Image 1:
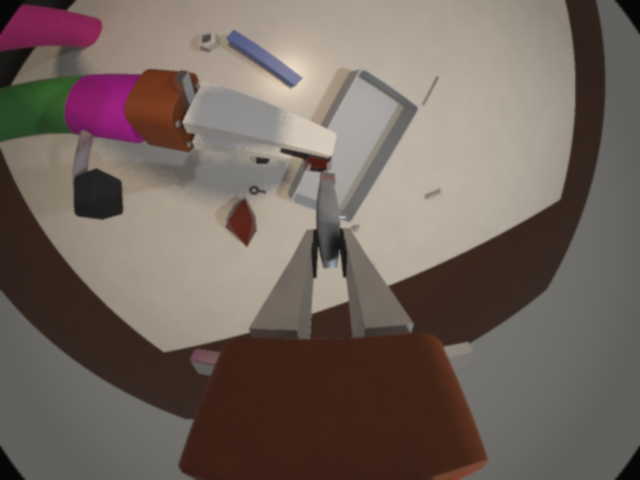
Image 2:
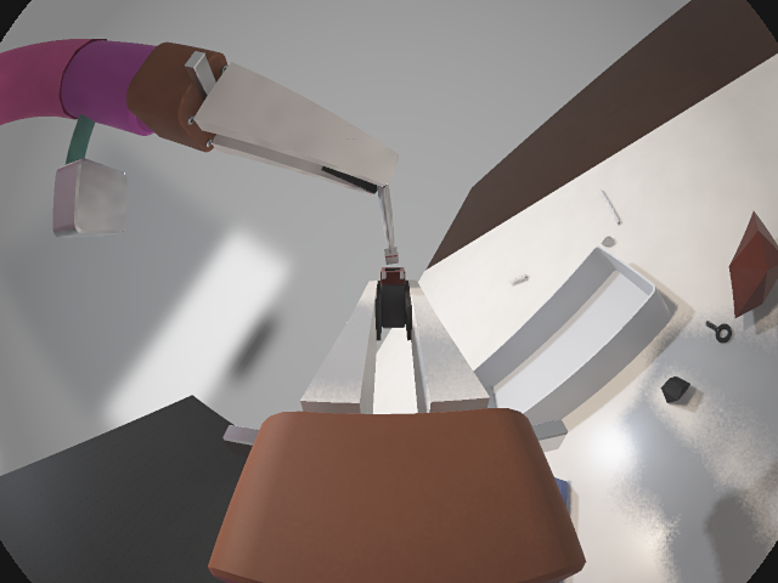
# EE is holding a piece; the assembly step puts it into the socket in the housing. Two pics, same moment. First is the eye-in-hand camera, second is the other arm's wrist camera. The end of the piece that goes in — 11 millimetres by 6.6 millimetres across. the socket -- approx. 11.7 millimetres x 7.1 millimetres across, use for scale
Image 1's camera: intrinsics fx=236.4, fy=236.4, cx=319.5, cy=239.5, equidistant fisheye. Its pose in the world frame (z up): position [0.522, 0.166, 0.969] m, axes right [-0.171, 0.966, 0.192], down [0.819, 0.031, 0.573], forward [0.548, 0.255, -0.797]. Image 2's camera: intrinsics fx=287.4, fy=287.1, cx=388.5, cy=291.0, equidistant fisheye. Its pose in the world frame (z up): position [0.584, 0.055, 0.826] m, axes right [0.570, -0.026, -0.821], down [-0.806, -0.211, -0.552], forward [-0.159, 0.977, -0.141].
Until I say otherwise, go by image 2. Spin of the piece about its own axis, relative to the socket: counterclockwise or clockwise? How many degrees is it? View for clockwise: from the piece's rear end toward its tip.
Clockwise, 3 degrees
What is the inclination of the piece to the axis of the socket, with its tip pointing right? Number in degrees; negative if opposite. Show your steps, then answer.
Tip at (392, 263)
30 mm back along its center line: (385, 208)
If it were straight, that would be at (391, 208)
The difference has a component of 5.8 px left
At about 1.85 px/mm, that's 5.8 / 1.85 = 3.1 mm
Its rear end leans asin(3.1 / 30) = 6° that way, so its tip points right
Answer: 6
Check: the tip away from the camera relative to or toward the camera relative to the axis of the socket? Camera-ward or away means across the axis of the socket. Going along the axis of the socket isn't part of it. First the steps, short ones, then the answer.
Image 2: tip at (392, 263), socket at (392, 269)
Image 1: tip at (326, 174), socket at (317, 169)
Let g be the gap along the axis, d the offset away from image 2's camera, and s the offset to the right in image 2
s ≈ 0.1 mm
In image 2 it looks 3.3 mm out along the axis: 0.99 g + 0.14 d = 3.3
In image 1 it looks 6.3 mm across the axis (right is positive): 0.96 d - 0.27 s = 6.3
Solving: g = 2.4 mm, d = 6.6 mm
Answer: Away
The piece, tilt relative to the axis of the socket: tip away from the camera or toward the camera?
Toward
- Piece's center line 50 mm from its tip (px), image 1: (329, 243)
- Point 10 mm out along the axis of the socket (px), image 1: (317, 183)
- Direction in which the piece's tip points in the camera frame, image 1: [-0.04, -0.99, 0.11]
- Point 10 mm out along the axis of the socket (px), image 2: (392, 250)
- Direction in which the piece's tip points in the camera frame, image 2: [0.13, 0.98, 0.18]
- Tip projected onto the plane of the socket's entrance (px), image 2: (392, 267)
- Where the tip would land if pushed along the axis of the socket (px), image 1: (326, 171)
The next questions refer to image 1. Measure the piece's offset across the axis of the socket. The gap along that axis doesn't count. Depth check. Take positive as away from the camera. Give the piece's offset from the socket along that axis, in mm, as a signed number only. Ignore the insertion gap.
+2.0
